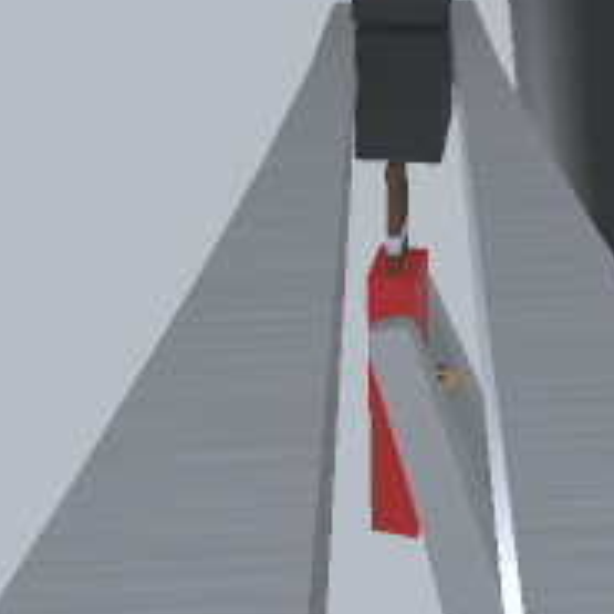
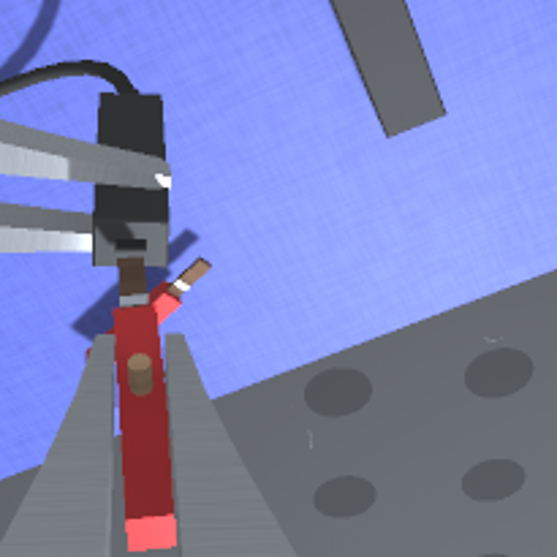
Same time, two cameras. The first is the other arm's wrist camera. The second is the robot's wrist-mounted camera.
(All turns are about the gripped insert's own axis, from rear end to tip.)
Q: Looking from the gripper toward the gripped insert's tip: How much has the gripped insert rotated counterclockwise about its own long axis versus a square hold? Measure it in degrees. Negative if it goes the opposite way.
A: 3

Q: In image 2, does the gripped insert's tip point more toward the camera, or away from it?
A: away
